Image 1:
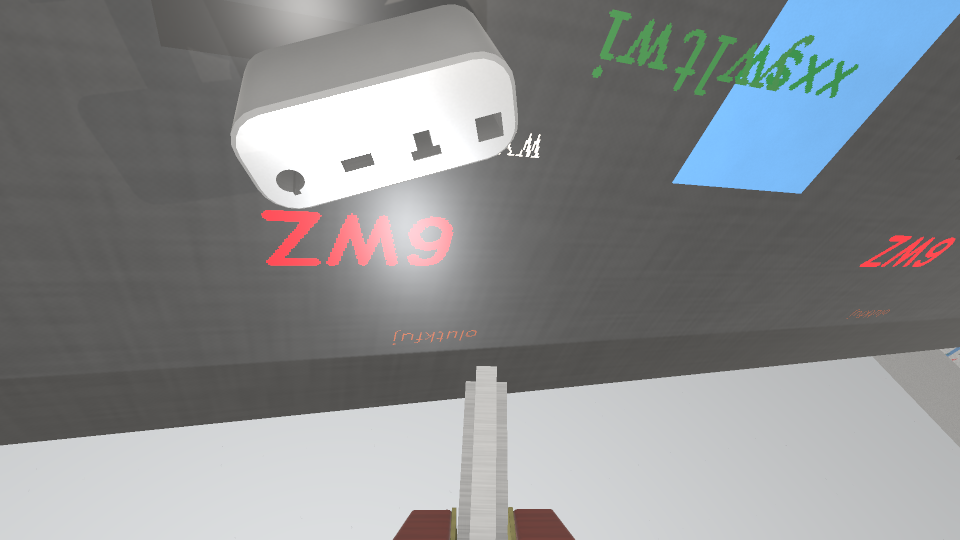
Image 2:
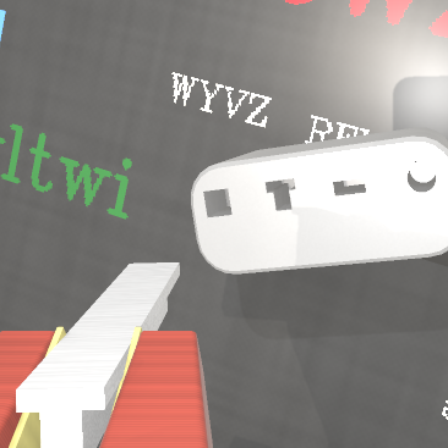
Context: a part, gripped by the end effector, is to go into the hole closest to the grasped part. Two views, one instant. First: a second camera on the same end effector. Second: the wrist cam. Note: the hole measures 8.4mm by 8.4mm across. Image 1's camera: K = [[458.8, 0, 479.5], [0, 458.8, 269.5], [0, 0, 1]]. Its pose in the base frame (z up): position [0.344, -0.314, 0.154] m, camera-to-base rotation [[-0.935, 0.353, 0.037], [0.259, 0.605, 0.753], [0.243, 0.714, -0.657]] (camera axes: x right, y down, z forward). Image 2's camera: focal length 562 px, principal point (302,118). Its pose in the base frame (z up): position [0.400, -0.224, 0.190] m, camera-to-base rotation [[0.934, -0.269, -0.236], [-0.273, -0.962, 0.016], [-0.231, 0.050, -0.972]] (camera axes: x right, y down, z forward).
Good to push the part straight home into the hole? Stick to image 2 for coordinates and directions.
Not yet. Tilt the part's back end 16° to the left, pivoting on its tip. Twist it 8° anticlockwise, as seen from its back end. Shift the part 1.5 mm to the left. Then slide it straight in.
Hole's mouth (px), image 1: (424,144)
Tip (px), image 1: (486,376)
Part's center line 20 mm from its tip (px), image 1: (483,497)
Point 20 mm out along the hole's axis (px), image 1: (437,186)
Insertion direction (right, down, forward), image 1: [-0.24, -0.71, 0.66]
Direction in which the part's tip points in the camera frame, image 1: [0.03, -0.74, 0.67]
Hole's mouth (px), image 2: (281,195)
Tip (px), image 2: (155,287)
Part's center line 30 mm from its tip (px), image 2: (87,391)
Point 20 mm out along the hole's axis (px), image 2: (260,210)
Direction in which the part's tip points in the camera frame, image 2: [-0.04, -0.04, 1.00]
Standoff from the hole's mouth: 76.4 mm
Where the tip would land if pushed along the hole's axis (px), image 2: (286,194)
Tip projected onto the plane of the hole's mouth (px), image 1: (419,146)

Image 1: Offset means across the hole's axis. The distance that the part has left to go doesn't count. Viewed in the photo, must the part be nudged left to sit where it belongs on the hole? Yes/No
No

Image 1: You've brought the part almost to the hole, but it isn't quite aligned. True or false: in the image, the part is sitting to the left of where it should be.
True
